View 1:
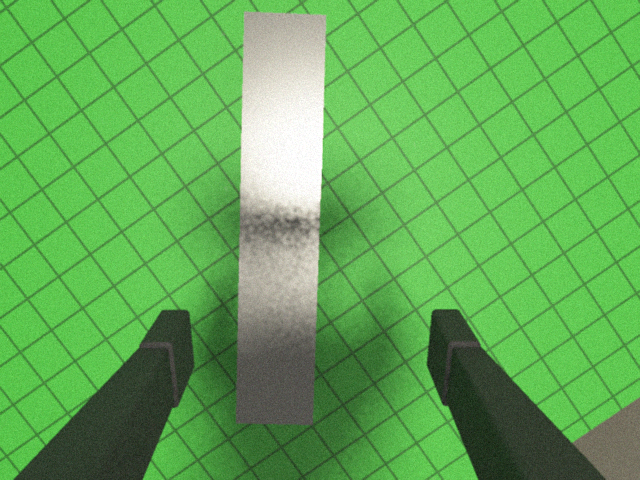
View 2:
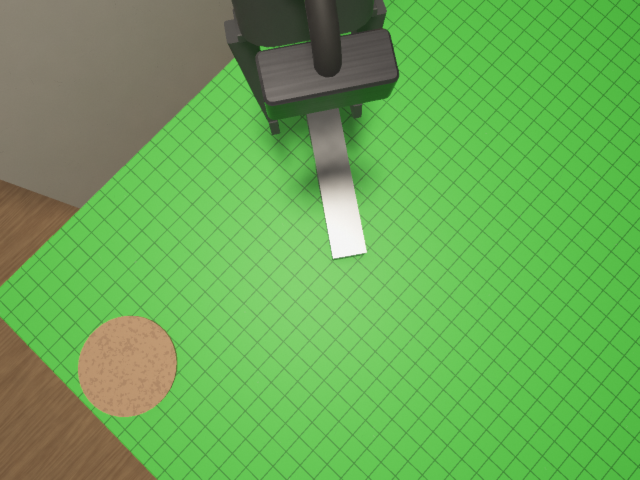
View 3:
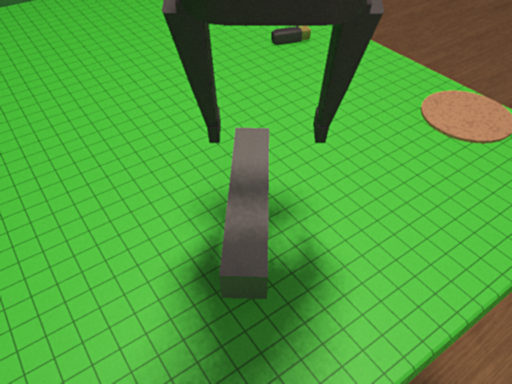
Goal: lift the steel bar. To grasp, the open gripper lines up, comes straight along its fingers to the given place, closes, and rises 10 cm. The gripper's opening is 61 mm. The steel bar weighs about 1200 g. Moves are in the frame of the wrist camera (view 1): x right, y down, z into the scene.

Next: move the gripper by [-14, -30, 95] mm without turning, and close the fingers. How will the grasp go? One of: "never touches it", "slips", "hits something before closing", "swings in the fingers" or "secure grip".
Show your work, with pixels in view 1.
Open fingertips: [218, 229] and [350, 229]
Their height above the table: 7 mm
Way in: clear.
The fingers overlap it by 24 mm from their tips.
Width at the pads: 33 mm
Once gripped, the pads press on it head-on.
Weight: about 1200 g
Center of mass: [281, 224]
The pads can hold that.
Answer: secure grip
